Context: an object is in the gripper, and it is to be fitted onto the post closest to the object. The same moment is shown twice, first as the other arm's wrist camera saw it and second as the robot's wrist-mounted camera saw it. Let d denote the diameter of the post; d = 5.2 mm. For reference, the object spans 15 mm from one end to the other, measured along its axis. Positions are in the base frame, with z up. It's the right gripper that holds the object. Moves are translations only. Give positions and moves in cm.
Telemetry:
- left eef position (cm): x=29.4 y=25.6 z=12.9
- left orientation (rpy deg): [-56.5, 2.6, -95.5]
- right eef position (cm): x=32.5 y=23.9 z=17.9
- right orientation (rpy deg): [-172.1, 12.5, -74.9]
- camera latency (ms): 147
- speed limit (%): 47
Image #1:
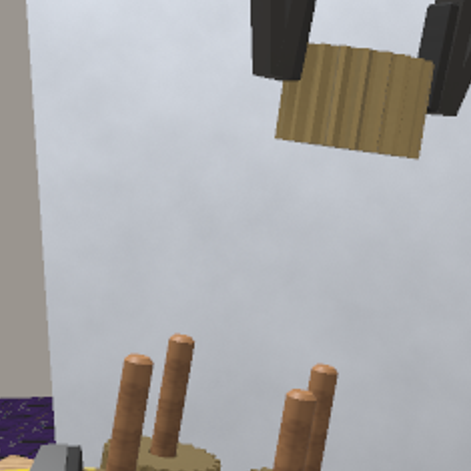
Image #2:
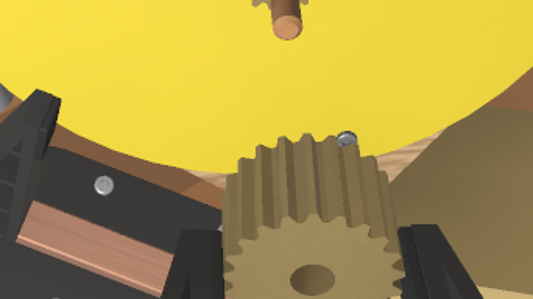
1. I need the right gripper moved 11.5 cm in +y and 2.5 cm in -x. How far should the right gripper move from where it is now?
x=-2.5 y=11.5 z=0.0
